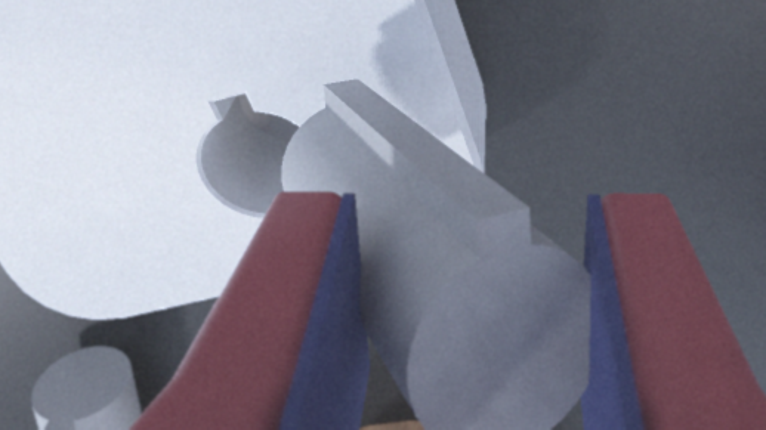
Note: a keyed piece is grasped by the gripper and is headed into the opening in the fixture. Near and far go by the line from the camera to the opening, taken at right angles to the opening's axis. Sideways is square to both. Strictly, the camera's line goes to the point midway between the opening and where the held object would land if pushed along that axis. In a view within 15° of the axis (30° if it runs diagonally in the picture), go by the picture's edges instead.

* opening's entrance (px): [261, 166]
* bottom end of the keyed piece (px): [348, 166]
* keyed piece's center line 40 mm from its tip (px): [498, 336]
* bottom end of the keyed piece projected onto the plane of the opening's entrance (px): [358, 128]

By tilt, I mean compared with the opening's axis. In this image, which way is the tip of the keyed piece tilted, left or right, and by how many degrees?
Left, 18.1 degrees

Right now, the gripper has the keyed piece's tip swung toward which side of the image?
Left

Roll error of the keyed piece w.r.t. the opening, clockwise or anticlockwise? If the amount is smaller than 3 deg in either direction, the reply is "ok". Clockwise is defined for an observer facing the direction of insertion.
clockwise

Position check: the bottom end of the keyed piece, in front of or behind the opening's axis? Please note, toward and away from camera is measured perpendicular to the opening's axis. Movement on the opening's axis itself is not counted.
in front

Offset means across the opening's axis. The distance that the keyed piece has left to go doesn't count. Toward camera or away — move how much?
10.1 mm away from the camera.

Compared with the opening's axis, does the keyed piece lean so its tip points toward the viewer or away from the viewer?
away

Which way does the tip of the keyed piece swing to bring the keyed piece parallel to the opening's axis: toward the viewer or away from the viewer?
toward

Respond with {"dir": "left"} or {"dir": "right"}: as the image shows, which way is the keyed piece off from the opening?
{"dir": "right"}

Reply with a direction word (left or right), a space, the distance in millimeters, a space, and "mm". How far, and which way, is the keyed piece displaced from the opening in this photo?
right 9.9 mm
